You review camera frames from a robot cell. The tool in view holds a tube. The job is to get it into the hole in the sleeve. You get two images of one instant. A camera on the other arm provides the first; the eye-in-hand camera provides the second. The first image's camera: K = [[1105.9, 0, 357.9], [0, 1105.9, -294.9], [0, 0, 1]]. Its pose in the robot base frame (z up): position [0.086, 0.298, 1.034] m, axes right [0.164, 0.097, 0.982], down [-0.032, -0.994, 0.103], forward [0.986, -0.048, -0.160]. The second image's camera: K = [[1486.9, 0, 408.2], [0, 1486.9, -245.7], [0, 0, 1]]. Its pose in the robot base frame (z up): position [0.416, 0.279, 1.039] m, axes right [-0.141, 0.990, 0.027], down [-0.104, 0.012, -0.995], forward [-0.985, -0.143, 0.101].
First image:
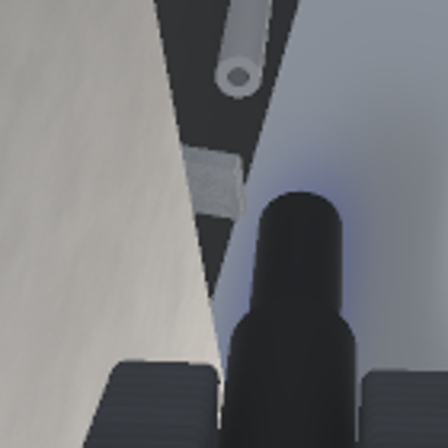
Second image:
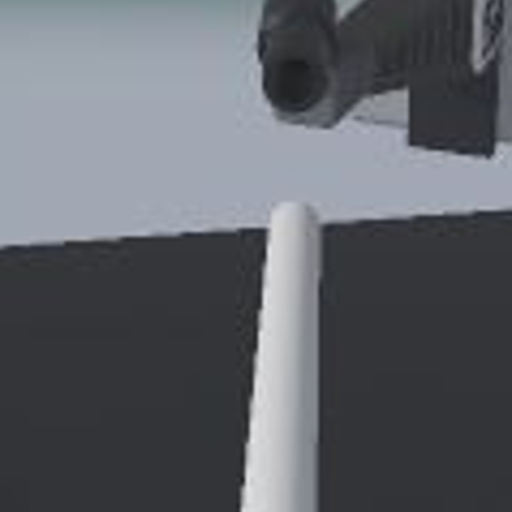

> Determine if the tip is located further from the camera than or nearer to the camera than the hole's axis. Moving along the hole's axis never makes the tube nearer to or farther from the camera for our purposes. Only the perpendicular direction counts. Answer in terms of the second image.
further

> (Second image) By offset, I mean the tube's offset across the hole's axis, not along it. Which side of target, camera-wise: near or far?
Far.

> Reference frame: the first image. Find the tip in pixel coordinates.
(238, 77)

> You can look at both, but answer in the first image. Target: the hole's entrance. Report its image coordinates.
(300, 227)

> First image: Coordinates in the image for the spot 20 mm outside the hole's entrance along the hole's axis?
(306, 119)

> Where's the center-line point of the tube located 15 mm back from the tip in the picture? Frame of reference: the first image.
(248, 19)

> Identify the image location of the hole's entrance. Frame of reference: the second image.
(294, 81)

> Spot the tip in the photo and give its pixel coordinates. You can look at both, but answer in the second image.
(294, 224)

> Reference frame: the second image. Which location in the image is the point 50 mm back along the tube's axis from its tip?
(282, 448)

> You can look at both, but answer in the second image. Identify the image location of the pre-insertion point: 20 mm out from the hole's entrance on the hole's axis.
(291, 129)

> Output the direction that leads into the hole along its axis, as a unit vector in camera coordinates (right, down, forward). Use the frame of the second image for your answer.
[-0.05, -0.09, 0.99]

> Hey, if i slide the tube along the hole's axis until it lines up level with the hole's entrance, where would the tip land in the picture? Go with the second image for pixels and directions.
(299, 147)

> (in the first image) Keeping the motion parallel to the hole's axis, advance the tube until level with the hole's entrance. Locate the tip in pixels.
(214, 216)
